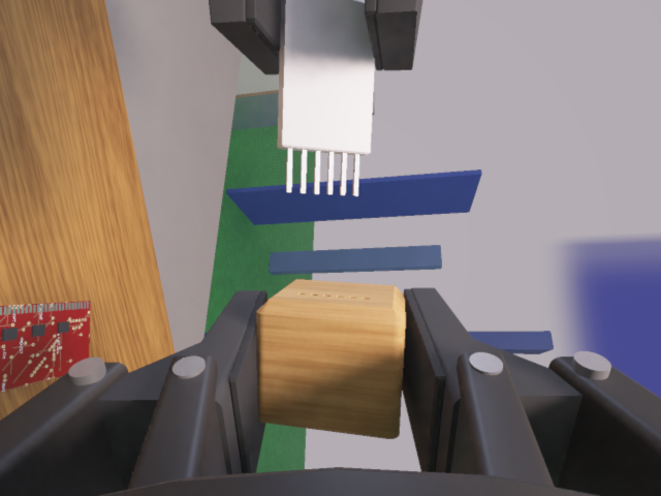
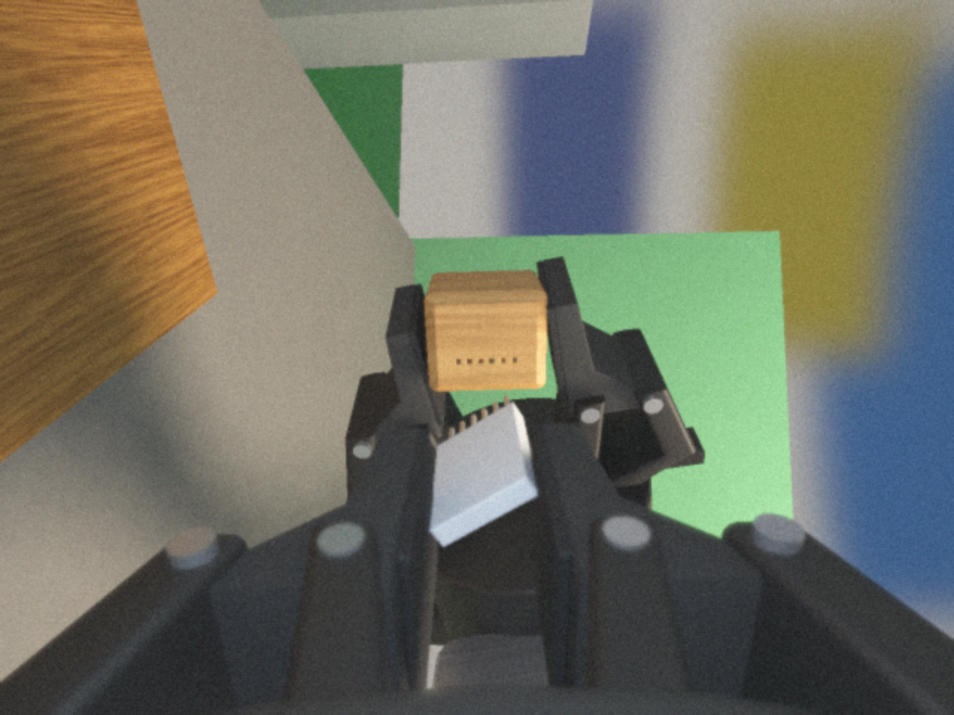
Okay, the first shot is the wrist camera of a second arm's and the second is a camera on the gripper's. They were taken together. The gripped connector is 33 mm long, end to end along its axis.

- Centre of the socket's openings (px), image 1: (333, 295)
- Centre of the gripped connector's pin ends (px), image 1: (322, 194)
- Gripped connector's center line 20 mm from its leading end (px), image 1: (327, 77)
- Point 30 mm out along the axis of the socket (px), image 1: (338, 136)
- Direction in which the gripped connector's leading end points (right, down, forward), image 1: [-0.04, 0.99, 0.12]
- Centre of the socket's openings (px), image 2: (486, 361)
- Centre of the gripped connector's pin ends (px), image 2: (478, 413)
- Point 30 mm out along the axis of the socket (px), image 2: (489, 421)
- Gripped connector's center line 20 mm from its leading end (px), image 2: (481, 466)
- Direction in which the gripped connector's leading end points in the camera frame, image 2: [-0.01, -0.35, 0.94]
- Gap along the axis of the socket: 19 mm
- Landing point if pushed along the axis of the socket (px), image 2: (477, 375)
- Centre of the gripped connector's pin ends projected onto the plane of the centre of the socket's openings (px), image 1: (320, 299)
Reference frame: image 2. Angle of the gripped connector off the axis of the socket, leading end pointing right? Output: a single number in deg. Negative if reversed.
-1
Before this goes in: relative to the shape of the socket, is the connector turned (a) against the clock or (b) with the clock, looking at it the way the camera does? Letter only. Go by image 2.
a
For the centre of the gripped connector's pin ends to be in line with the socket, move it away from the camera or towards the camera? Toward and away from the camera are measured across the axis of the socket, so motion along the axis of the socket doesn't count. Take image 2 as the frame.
Towards
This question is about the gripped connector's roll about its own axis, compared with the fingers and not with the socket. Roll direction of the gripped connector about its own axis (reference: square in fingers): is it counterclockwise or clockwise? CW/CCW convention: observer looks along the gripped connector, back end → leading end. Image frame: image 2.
Counterclockwise
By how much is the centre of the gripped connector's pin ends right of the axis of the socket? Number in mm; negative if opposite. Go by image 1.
-3
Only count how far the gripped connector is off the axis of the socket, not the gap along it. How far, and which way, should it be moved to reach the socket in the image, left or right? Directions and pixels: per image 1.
3 mm right
